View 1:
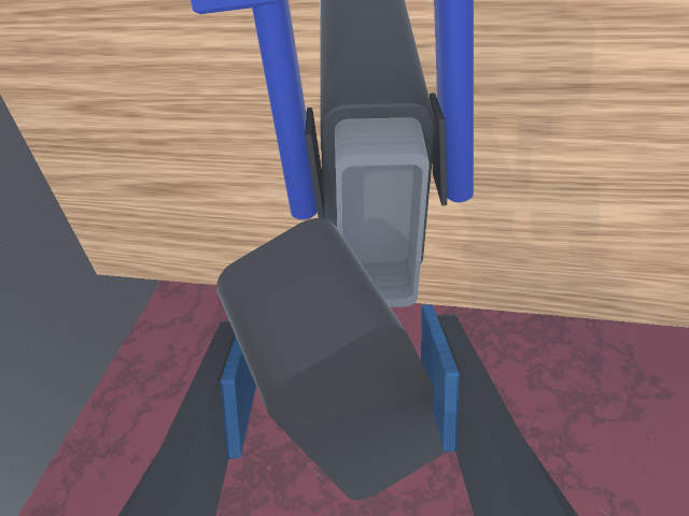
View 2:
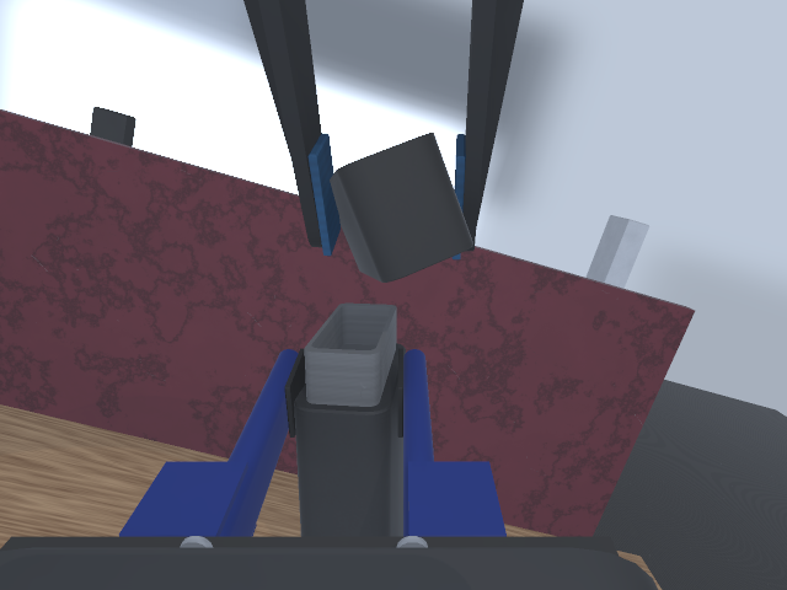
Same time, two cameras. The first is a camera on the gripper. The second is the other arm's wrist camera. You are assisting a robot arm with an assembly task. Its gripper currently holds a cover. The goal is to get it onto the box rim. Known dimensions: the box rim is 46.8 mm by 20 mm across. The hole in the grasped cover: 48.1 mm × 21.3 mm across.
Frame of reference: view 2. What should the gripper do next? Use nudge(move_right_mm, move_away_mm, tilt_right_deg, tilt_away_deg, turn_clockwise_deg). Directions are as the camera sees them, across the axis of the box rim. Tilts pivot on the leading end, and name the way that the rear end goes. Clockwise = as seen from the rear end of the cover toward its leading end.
nudge(-16.0, -3.0, 22, -4, 20)
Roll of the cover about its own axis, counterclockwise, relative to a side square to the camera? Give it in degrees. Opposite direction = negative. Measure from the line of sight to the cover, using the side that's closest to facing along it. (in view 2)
11
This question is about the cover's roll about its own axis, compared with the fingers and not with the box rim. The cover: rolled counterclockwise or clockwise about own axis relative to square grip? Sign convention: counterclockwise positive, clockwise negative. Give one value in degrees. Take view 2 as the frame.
19
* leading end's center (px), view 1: x=314, y=316
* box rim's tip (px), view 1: x=380, y=238
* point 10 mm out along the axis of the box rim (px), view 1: x=383, y=267
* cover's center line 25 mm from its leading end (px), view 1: x=363, y=404
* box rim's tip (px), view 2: x=356, y=324
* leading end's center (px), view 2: x=409, y=259
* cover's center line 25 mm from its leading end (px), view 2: x=378, y=180
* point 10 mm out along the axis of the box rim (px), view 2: x=355, y=293
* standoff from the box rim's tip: 20 mm
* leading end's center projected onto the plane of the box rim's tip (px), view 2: x=408, y=321
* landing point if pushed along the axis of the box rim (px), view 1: x=315, y=256
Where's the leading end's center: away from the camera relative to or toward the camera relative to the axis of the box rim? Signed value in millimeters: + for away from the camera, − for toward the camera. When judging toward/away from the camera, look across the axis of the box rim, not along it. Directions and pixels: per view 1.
5
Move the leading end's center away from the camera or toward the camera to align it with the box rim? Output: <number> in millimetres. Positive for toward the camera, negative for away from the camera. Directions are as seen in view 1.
5
